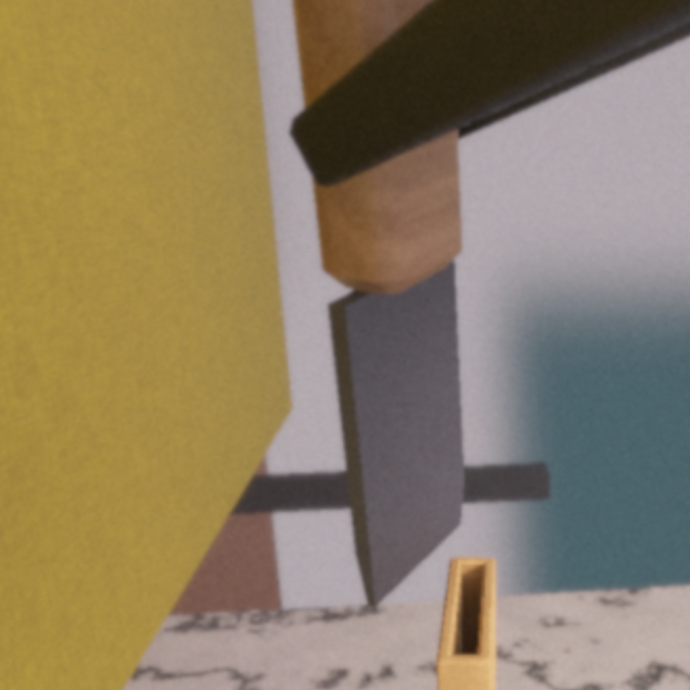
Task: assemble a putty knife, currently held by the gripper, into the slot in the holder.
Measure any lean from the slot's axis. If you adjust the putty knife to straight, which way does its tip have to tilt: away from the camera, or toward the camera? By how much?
Toward the camera, 7 degrees
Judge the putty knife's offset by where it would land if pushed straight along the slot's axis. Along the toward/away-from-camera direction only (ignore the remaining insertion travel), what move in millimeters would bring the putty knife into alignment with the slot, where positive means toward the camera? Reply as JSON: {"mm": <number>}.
{"mm": 5.9}
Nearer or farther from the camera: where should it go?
nearer
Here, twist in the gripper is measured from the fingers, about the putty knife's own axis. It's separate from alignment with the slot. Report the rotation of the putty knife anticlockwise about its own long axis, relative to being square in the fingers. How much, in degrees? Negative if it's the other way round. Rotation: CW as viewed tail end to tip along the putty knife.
0
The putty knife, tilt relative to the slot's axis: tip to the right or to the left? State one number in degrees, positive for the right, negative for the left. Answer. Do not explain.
+2
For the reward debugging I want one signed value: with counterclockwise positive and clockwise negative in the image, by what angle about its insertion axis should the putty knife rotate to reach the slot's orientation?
27°
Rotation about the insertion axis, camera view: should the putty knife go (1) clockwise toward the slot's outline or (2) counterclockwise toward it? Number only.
2
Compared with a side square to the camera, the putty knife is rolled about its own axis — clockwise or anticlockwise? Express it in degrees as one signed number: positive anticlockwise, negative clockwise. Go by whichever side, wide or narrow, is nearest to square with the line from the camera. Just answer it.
-34
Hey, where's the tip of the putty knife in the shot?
[417, 562]
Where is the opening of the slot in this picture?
[468, 603]
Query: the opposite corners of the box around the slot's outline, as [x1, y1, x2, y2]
[451, 562, 483, 653]
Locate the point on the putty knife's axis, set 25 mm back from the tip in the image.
[404, 391]
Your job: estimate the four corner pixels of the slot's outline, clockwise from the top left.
[461, 562], [483, 562], [477, 653], [451, 653]
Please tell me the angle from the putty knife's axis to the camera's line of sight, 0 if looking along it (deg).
56
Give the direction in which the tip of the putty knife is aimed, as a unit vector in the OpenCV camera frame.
[-0.01, 0.87, 0.49]
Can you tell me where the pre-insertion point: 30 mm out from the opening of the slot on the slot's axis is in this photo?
[466, 383]
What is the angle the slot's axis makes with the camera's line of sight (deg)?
60
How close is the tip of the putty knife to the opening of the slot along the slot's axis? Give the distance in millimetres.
3.3 mm
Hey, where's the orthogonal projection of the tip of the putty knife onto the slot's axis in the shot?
[468, 581]
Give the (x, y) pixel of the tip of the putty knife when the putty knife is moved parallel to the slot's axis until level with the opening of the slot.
[418, 584]
